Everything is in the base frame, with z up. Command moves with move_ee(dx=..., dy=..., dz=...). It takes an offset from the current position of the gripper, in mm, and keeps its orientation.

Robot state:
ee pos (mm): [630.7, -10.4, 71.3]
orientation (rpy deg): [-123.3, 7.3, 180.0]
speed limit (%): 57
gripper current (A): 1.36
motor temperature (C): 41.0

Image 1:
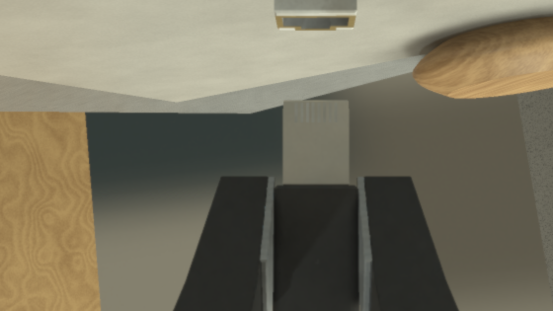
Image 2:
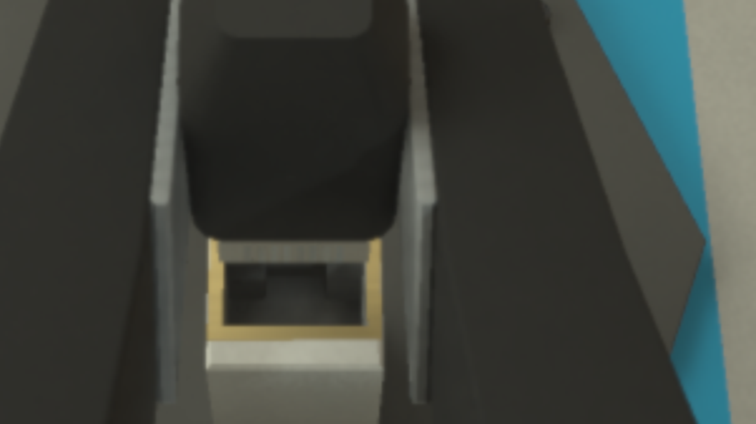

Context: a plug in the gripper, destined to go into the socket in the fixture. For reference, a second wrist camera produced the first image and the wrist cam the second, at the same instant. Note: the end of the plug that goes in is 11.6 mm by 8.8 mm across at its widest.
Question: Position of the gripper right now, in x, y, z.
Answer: [630.7, -10.4, 71.3]

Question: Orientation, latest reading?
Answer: [-123.3, 7.3, 180.0]

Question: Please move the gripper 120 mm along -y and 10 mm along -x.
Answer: move_ee(dx=-10.0, dy=-120.0, dz=0.0)
